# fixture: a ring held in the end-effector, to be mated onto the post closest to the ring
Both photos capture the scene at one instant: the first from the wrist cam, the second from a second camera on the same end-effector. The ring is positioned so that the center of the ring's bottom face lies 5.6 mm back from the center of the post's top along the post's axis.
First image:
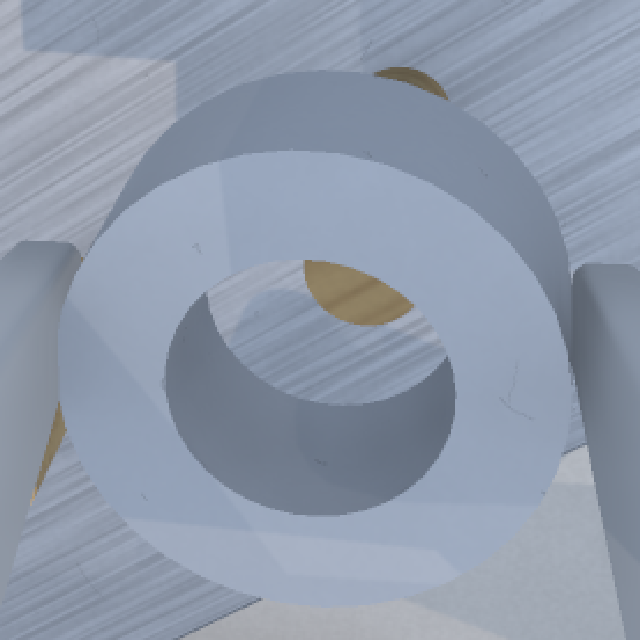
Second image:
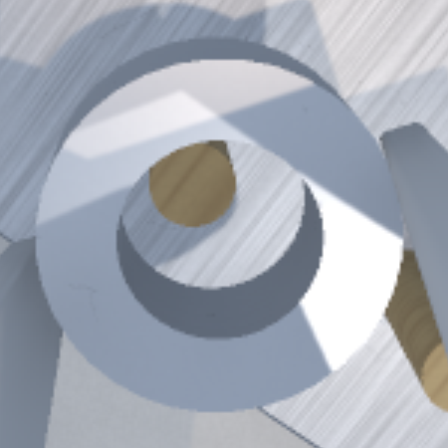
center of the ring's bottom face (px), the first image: [335, 290]
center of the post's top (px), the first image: [365, 270]
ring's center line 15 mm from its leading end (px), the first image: [310, 387]
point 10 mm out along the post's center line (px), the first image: [351, 328]
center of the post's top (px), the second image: [192, 185]
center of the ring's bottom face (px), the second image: [212, 200]
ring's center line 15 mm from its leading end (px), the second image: [220, 239]
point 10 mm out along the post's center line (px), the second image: [196, 208]
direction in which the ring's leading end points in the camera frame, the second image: [-0.04, -0.23, 0.97]
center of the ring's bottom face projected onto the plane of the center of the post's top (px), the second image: [209, 187]
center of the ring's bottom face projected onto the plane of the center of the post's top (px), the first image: [343, 258]
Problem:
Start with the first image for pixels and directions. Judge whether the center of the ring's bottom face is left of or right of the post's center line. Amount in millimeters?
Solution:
left, 1.9 mm
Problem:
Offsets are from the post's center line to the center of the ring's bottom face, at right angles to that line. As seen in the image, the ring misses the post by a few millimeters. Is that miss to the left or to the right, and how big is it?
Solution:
To the left, 1.9 mm
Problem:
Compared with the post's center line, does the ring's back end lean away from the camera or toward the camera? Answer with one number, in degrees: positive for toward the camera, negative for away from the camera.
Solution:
0
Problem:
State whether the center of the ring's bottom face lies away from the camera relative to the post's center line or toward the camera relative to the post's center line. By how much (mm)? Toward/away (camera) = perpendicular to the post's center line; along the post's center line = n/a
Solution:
toward, 0.5 mm
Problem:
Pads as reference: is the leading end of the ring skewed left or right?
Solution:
right
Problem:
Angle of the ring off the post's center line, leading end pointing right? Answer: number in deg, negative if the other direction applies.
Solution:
0
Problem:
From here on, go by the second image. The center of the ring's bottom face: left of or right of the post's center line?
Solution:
right
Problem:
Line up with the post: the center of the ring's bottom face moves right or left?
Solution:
left
